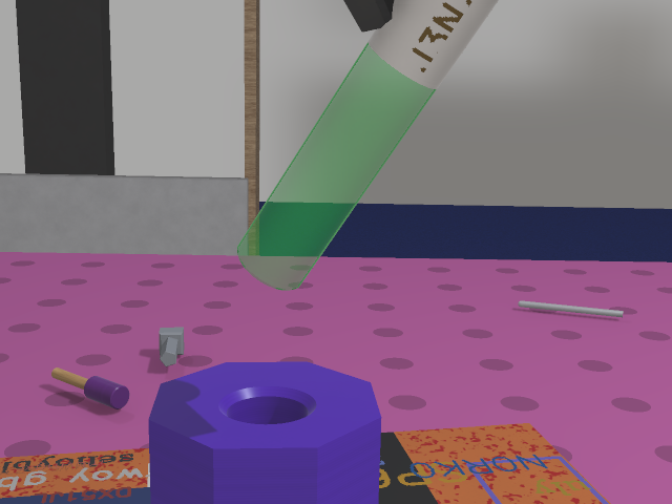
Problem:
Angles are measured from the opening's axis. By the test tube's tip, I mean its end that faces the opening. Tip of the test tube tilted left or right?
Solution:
Left
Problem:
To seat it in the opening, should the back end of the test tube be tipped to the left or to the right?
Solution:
left
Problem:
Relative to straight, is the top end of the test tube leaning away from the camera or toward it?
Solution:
It leans 18 degrees toward the camera.
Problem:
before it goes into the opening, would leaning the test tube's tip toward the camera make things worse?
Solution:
no
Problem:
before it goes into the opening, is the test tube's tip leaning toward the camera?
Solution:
no
